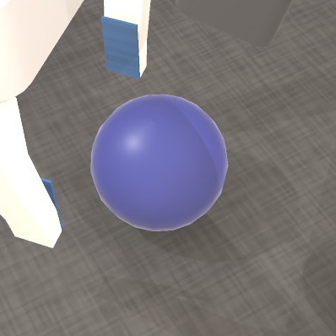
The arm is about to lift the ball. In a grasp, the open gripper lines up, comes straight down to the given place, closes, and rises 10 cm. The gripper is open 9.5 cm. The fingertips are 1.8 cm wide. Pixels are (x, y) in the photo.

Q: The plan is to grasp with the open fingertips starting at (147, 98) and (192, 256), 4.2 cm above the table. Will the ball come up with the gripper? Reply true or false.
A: true
